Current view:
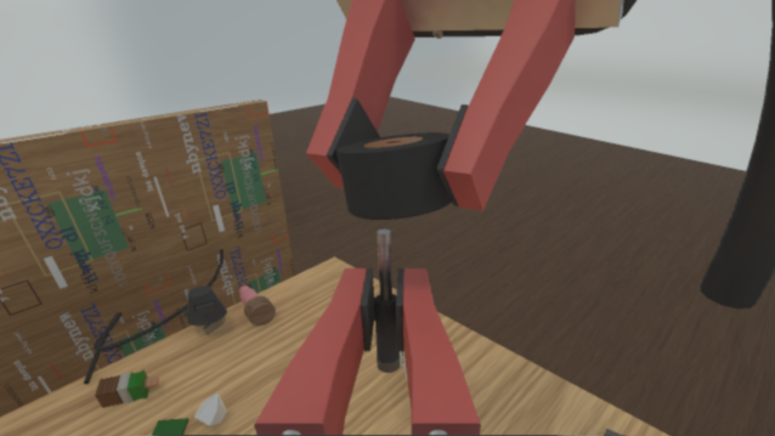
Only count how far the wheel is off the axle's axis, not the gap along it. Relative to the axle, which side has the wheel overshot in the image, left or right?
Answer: Right

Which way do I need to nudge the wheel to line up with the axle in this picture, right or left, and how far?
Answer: Left, 6.9 mm

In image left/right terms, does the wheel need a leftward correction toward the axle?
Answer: Yes

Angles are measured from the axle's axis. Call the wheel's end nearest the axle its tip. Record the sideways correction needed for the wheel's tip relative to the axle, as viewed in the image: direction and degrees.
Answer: Left, 7°

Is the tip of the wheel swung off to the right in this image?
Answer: Yes.

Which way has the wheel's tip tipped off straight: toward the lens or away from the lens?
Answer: Toward the lens, by 4°.

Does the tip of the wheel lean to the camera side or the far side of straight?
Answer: It leans to the camera side, by 4°.
